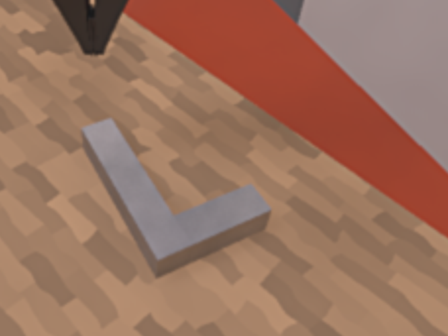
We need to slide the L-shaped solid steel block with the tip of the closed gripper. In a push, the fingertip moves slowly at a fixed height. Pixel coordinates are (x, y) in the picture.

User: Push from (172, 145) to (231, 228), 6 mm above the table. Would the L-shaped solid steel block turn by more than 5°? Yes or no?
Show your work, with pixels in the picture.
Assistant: In the picture, it goes mostly down.
The center of mass is at (160, 201).
The push's line passes right of the center of mass.
Pushing down, right of the center of mass, turns it clockwise.
Answer: Yes
